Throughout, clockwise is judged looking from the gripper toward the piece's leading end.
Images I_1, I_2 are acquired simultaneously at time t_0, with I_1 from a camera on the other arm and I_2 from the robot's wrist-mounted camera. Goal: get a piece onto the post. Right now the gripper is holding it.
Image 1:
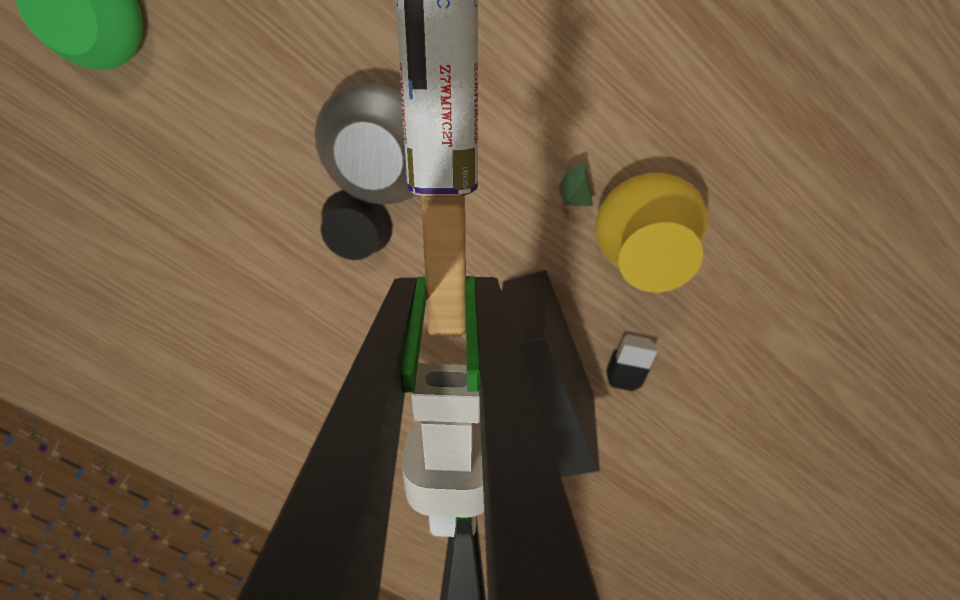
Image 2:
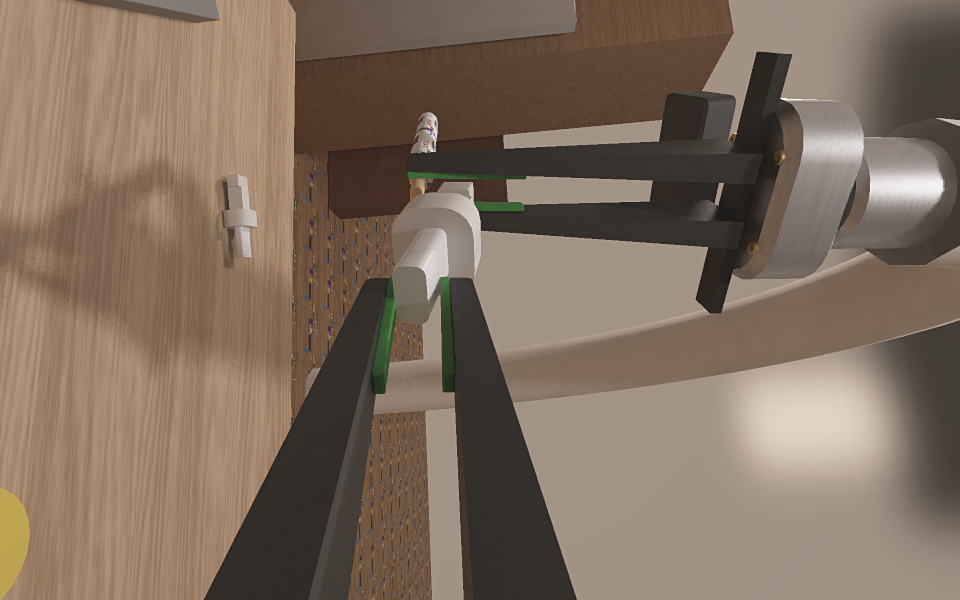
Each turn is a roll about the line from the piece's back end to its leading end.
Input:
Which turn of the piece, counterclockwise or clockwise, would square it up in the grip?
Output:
Clockwise
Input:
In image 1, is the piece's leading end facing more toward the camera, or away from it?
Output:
Toward
